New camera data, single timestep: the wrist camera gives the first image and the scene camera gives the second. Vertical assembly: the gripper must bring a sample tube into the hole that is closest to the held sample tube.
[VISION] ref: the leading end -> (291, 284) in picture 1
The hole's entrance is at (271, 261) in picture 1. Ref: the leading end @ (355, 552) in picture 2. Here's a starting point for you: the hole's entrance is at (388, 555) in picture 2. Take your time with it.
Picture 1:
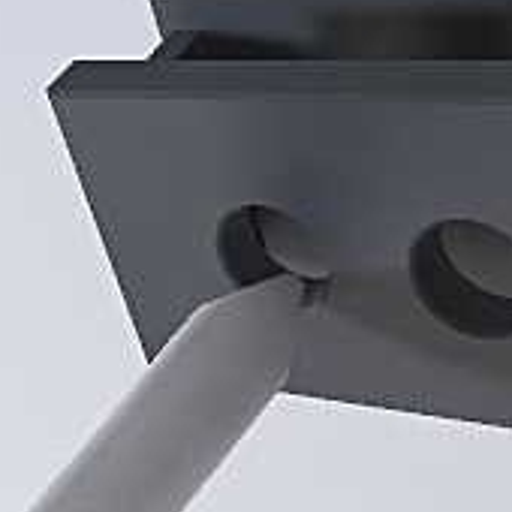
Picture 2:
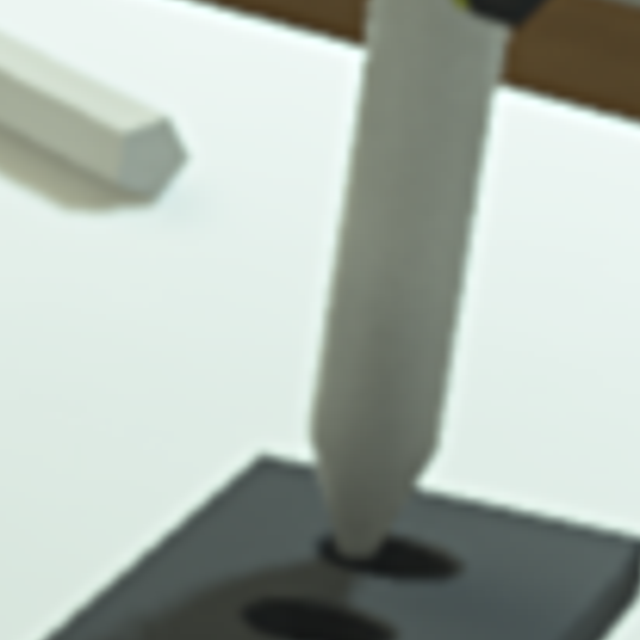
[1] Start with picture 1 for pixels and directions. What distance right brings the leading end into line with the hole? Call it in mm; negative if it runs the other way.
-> -2.4

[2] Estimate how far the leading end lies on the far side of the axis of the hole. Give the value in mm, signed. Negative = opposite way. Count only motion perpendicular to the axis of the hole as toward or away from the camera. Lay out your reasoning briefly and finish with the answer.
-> Picture 1: leading end at (291, 284), hole at (271, 261)
Picture 2: leading end at (355, 552), hole at (388, 555)
Let g be the gap along the axis, d the offset away from picture 1's camera, and s the offset to the right in picture 1
s ≈ 2.4 mm
In picture 1 it looks 0.3 mm out along the axis: 0.77 g + 0.64 d - 0.01 s = 0.3
In picture 2 it looks -0.1 mm out along the axis: 0.96 g + 0.25 d - 0.16 s = -0.1
Solving: g = 0.2 mm, d = 0.2 mm
Answer: 0.2

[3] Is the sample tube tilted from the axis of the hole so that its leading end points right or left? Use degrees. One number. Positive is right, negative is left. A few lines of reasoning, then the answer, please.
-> Leading end at (291, 284)
20 mm back along its center line: (153, 452)
If it were straight, that would be at (153, 452)
The difference has a component of 0.0 px left
At about 13.41 px/mm, that's 0.0 / 13.41 = 0.0 mm
Its back end leans asin(0.0 / 20) = 0° that way
Answer: 0
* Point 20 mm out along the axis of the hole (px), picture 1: (132, 428)
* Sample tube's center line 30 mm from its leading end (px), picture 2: (422, 122)
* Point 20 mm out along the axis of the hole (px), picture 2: (432, 271)
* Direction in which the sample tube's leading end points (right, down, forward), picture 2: [-0.13, 0.96, 0.25]
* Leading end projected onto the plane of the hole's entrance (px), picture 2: (355, 554)
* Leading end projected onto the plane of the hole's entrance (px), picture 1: (292, 283)

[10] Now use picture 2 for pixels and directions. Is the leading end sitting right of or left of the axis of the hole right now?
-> Left

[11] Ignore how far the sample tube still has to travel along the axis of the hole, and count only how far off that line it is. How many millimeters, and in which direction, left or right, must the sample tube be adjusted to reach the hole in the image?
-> 2.2 mm, right
